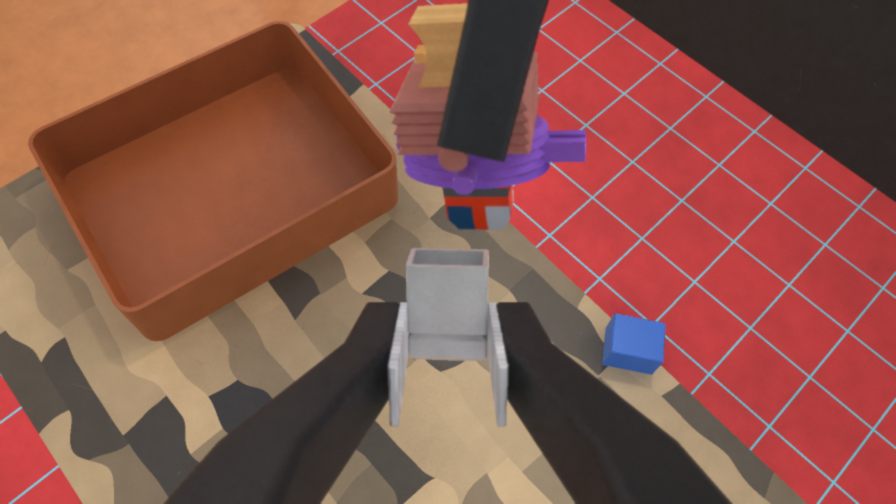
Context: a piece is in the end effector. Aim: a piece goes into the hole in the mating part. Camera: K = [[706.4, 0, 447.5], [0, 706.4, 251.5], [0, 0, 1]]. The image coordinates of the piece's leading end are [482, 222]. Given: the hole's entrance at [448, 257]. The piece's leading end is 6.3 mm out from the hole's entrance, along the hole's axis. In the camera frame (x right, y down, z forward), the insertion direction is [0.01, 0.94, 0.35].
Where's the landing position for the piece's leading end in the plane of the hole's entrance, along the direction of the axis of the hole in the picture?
[482, 247]

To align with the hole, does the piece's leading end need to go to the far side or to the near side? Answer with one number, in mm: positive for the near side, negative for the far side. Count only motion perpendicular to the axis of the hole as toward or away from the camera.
6.6

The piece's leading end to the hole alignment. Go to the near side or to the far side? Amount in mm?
6.6 mm to the near side

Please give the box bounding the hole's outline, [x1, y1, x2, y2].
[411, 249, 483, 265]

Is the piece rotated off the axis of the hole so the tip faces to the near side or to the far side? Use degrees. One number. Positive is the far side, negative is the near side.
19.3

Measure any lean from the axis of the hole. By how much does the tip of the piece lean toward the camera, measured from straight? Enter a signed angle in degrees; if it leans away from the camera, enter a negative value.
-19.3°

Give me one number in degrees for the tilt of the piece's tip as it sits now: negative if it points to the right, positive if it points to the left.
-6.0°

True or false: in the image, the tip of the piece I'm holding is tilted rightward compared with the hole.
True

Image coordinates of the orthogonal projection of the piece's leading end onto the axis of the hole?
[448, 231]

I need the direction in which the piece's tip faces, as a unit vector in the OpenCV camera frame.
[0.12, 0.77, 0.63]

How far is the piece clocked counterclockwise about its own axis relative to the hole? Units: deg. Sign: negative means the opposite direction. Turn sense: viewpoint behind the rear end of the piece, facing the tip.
-7.1

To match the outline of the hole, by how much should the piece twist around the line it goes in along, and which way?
Anticlockwise, 7.1°.

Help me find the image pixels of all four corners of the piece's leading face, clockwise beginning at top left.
[462, 214], [505, 215], [503, 230], [458, 229]

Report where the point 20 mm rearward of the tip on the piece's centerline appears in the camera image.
[474, 148]

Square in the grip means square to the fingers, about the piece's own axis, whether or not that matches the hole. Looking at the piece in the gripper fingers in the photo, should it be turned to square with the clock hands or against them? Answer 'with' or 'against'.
against
